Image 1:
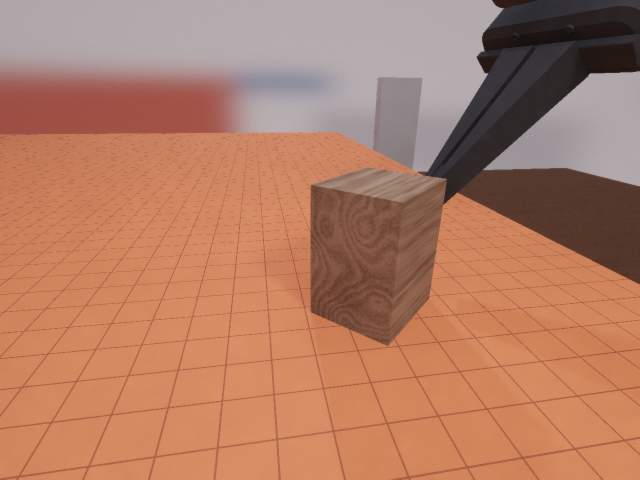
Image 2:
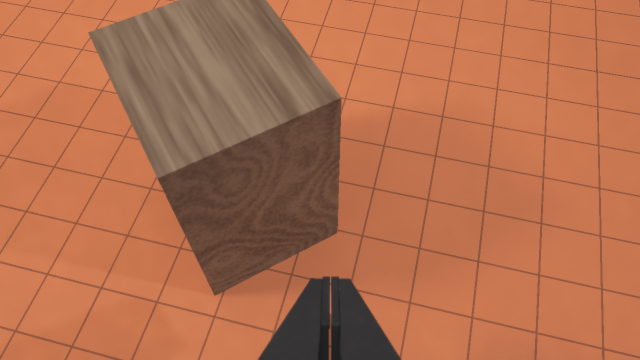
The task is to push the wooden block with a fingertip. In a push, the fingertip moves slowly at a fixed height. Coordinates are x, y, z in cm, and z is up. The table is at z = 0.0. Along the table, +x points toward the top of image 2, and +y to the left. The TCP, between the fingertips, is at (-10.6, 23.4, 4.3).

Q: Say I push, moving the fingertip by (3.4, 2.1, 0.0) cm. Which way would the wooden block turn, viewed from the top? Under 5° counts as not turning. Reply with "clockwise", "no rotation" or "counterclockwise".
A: no rotation
